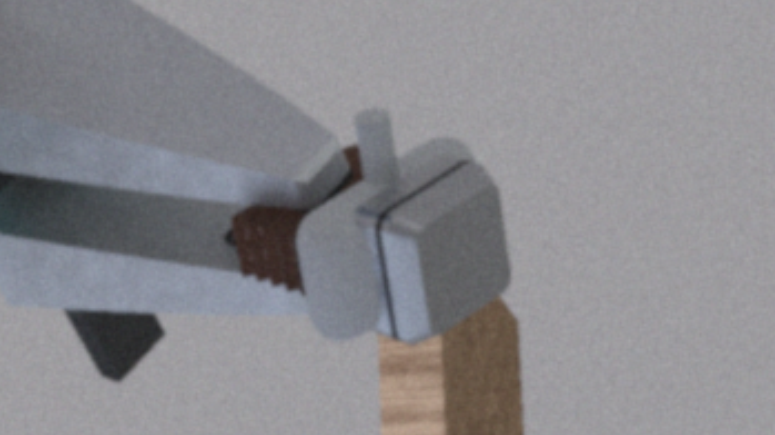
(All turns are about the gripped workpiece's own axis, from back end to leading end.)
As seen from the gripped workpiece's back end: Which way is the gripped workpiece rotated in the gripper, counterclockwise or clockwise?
Counterclockwise
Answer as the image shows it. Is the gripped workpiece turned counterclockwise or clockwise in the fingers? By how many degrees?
17 degrees clockwise
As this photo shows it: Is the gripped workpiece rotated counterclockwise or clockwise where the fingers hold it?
Clockwise
